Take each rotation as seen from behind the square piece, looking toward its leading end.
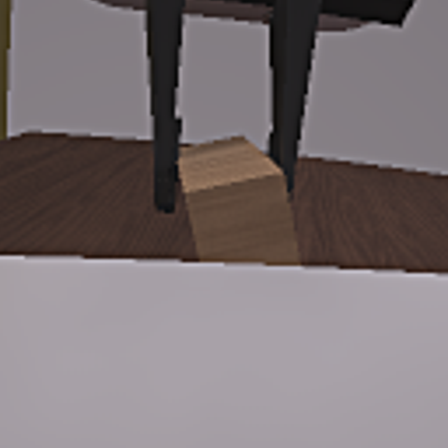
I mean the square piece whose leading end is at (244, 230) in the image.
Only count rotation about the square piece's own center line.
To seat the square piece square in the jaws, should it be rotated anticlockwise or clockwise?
Anticlockwise
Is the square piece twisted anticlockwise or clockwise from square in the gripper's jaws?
Clockwise
